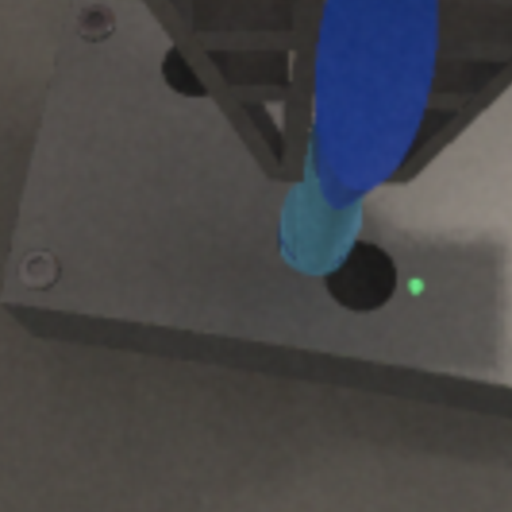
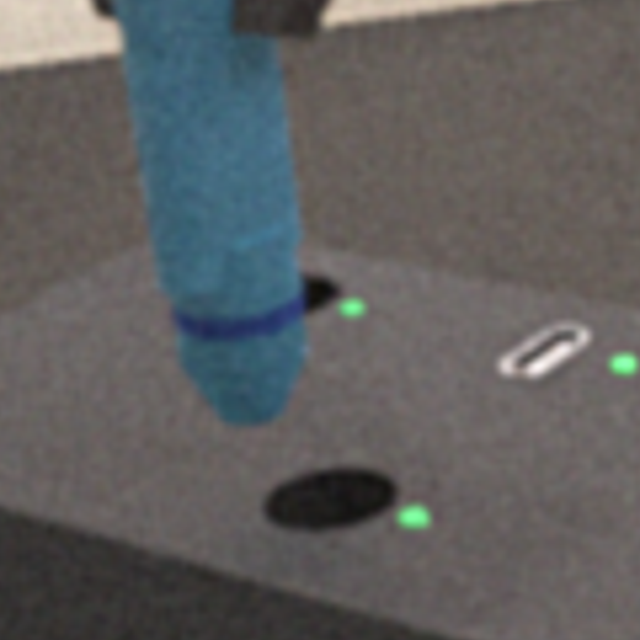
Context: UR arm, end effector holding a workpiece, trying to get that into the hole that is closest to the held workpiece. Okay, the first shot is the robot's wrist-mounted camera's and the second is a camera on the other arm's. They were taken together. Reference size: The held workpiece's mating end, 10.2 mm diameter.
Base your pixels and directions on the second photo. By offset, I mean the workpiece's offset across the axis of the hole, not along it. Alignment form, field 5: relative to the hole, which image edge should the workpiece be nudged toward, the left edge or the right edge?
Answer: Right edge
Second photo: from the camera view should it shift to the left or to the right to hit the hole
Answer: to the right
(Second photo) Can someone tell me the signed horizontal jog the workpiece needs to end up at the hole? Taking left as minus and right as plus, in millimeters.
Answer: +5.1 mm
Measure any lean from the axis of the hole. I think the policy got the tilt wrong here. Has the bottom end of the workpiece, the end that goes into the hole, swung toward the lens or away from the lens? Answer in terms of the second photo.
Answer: away
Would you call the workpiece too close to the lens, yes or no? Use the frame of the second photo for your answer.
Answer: No
